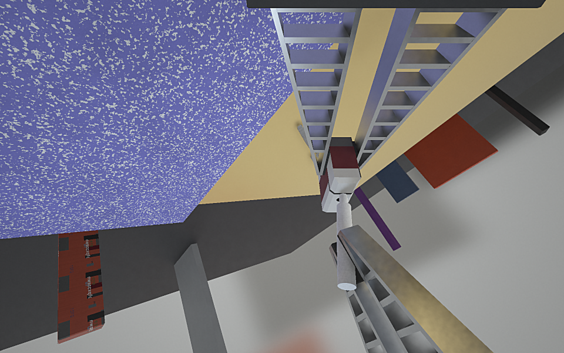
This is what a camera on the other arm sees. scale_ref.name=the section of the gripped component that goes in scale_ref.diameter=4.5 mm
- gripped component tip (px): (343, 195)
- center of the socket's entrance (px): (340, 199)
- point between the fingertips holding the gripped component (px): (342, 236)
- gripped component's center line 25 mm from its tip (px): (344, 233)
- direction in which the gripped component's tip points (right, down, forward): [0.17, -0.69, 0.70]
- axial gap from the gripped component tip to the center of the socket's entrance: 1.4 mm
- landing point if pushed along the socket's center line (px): (342, 193)
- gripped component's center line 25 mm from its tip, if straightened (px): (351, 237)
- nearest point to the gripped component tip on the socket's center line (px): (341, 201)
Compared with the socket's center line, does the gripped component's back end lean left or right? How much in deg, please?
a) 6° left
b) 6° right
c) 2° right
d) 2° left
a
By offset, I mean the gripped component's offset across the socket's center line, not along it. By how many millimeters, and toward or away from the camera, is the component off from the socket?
7.0 mm toward the camera.
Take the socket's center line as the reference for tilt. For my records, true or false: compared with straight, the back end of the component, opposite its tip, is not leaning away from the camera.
True
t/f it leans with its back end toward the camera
true
